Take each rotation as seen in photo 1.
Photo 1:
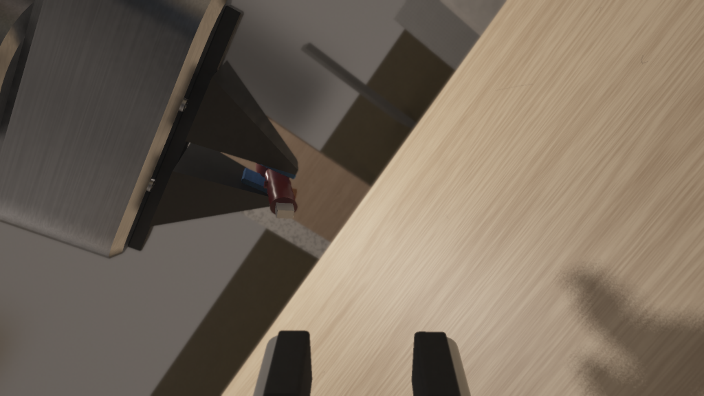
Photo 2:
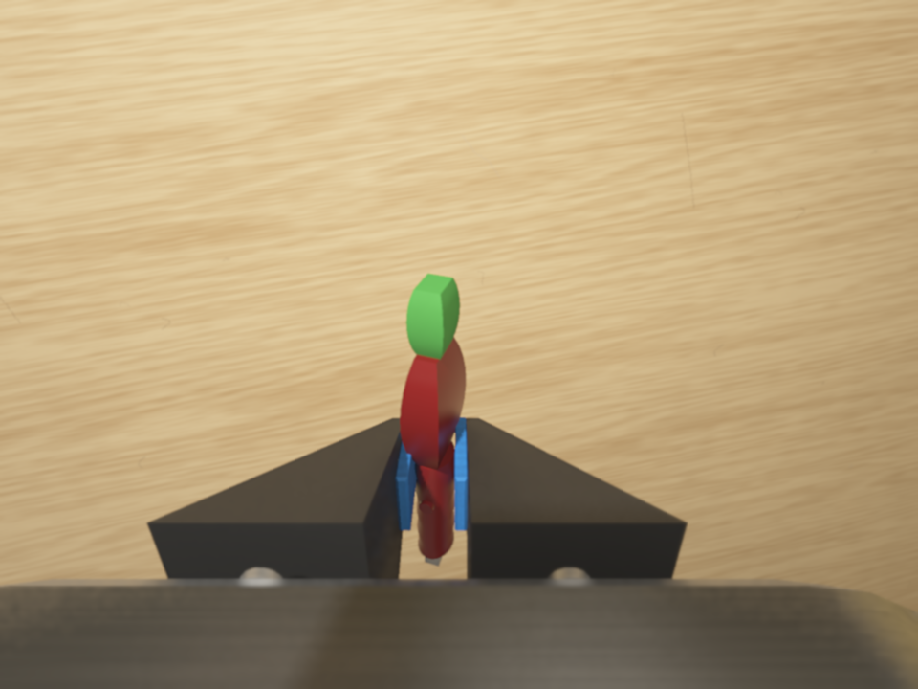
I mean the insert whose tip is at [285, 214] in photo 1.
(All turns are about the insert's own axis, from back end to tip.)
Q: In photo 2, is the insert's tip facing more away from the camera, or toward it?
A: Away

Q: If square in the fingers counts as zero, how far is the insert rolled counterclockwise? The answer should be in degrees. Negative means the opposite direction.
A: 18

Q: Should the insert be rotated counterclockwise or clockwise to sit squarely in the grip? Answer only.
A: Clockwise
